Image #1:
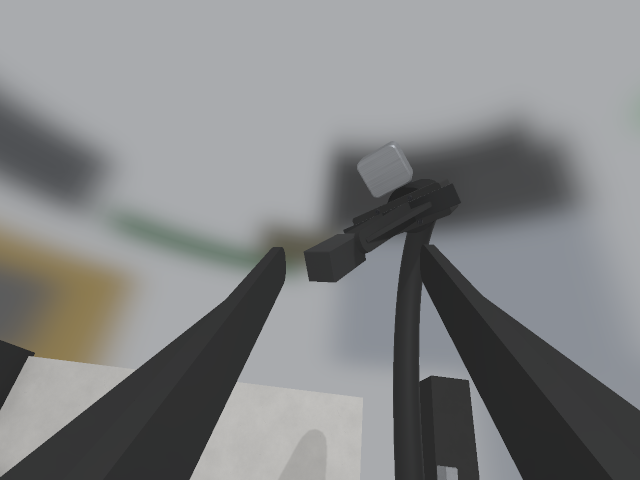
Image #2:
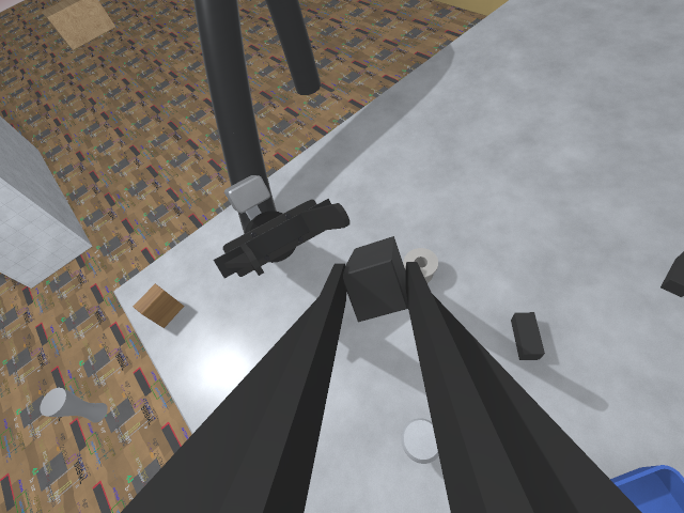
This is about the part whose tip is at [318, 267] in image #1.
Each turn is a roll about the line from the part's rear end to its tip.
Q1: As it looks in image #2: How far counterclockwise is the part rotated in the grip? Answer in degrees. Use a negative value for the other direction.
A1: 17

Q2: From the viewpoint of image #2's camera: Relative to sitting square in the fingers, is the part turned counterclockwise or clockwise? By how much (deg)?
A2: counterclockwise, 17 degrees

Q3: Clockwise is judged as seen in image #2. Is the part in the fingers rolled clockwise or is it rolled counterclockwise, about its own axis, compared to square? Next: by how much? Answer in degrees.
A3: counterclockwise, 17 degrees
